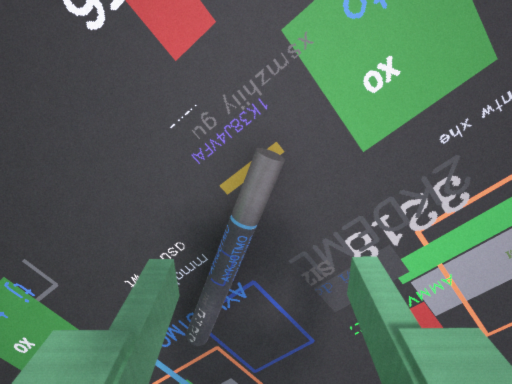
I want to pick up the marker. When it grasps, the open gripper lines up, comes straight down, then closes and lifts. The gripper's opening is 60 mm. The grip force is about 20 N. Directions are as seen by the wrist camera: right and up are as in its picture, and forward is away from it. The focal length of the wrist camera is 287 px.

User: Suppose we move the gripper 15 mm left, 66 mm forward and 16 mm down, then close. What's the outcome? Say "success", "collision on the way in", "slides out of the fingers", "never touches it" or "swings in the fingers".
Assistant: never touches it

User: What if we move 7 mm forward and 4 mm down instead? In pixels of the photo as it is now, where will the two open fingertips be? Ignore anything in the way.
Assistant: (181, 283) and (342, 282)

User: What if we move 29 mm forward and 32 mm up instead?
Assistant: (194, 187) and (328, 184)
